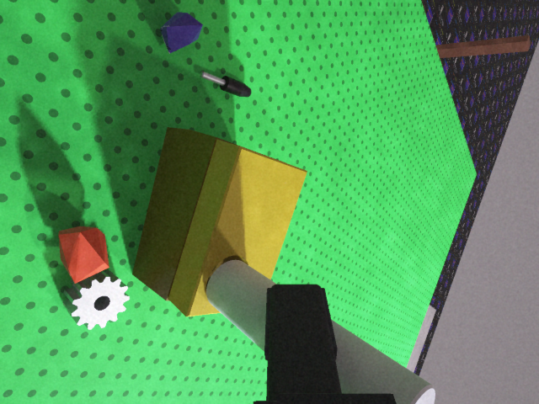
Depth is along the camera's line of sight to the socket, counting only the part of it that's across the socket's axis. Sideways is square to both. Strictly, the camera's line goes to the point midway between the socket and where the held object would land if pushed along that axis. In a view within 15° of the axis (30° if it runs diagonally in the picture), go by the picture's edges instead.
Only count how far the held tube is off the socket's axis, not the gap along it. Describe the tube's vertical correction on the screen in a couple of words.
Move it up
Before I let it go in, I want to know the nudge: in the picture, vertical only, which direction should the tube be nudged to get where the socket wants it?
Up
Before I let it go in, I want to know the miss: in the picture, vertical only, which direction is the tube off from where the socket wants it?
Down
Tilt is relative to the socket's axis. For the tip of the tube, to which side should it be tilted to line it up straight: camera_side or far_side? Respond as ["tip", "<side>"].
["tip", "camera_side"]
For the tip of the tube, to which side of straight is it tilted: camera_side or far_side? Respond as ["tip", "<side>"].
["tip", "far_side"]
